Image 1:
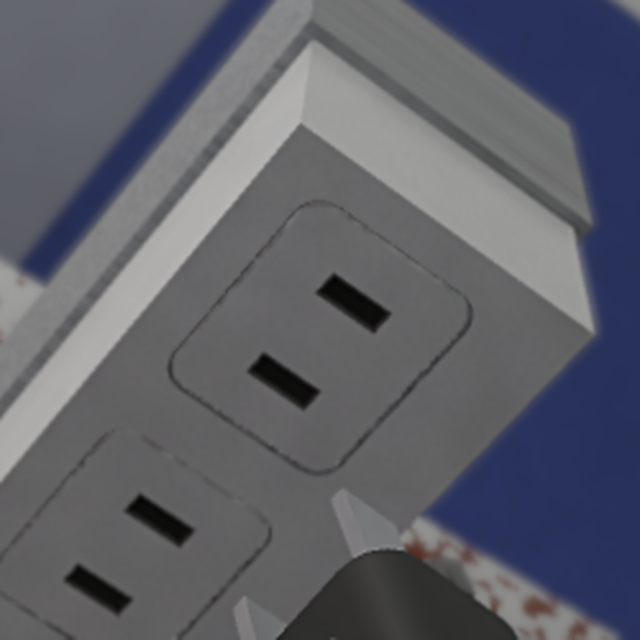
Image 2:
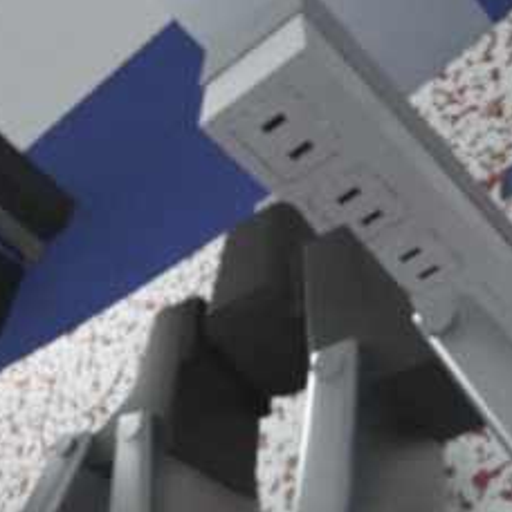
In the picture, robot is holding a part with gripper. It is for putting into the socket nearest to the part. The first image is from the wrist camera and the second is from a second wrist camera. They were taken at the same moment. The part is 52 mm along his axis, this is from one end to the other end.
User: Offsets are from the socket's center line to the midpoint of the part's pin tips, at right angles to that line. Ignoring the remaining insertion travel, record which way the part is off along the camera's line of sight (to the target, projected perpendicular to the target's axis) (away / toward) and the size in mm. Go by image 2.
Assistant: Toward, 2.1 mm

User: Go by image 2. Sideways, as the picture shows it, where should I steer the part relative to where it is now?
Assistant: Further right

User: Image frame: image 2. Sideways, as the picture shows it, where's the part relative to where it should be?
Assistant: Too far left

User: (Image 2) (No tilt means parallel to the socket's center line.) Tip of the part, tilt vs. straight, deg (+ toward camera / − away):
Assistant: -15°

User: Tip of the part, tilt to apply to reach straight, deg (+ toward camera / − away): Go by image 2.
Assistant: 15°

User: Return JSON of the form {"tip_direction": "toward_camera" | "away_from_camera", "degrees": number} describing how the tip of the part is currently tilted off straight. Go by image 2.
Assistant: {"tip_direction": "away_from_camera", "degrees": 15}

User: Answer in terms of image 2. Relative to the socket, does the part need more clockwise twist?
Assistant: No.

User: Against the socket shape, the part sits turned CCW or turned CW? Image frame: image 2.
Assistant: CW

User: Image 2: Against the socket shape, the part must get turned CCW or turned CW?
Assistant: CCW
